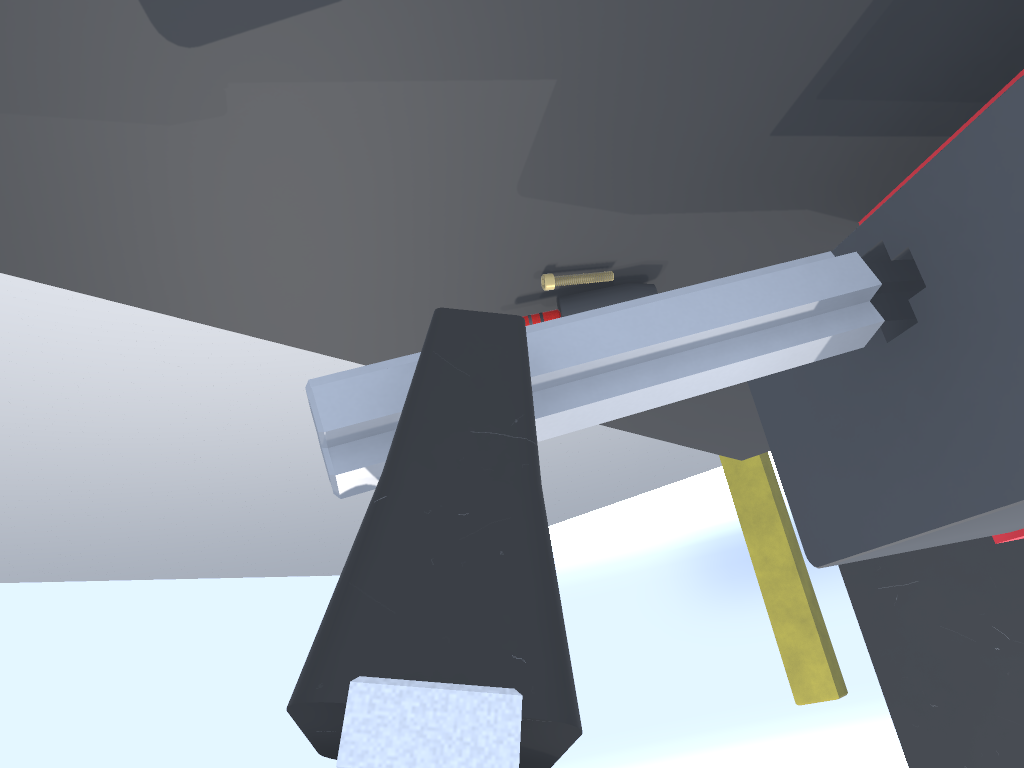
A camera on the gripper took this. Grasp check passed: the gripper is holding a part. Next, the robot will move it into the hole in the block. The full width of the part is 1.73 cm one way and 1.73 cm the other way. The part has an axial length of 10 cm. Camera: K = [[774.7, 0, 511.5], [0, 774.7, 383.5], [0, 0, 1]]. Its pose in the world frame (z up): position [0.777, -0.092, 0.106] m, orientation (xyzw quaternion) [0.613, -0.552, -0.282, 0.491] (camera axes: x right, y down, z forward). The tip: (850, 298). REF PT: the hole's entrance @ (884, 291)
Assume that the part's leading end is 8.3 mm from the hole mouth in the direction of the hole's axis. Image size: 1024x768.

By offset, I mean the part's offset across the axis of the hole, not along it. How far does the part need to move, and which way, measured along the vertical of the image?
1 mm toward the top
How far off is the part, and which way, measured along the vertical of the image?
1 mm toward the bottom
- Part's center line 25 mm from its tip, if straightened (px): (734, 306)
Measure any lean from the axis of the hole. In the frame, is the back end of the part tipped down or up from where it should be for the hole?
down
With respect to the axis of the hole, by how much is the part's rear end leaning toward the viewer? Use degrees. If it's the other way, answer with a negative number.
-0.4
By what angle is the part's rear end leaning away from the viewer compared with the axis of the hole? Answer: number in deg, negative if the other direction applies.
+0.4
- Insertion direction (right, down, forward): [0.95, -0.09, 0.29]
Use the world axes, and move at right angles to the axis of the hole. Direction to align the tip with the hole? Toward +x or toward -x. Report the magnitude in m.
0.000 m
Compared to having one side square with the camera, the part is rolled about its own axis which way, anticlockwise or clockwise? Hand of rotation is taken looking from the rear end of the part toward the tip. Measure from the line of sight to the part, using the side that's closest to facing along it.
Anticlockwise
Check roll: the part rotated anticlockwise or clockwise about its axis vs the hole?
Anticlockwise
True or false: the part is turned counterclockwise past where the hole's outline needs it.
True
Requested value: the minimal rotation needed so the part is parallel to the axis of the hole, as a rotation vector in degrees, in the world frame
[-8, 0, -5]
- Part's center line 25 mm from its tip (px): (736, 328)
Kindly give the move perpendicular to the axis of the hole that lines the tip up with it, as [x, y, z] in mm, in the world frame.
[-0.1, 0.0, -0.9]
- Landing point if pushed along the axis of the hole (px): (886, 295)
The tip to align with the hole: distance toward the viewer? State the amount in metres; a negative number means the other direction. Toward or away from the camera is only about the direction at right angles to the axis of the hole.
-0.001
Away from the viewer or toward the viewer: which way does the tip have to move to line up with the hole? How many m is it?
0.001 m away
